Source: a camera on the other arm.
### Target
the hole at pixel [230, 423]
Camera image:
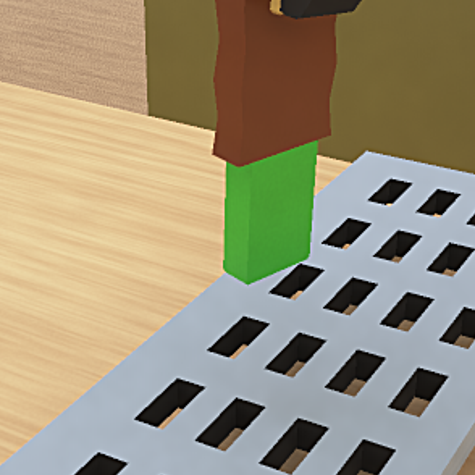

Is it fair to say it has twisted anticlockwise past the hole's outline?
No
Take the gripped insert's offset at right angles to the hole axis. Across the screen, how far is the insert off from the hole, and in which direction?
6 mm to the right
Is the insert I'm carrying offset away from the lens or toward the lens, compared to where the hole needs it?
It's offset away from the lens.
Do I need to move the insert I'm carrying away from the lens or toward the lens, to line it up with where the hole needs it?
I need to move it toward the lens.
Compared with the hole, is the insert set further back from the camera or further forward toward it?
Further back
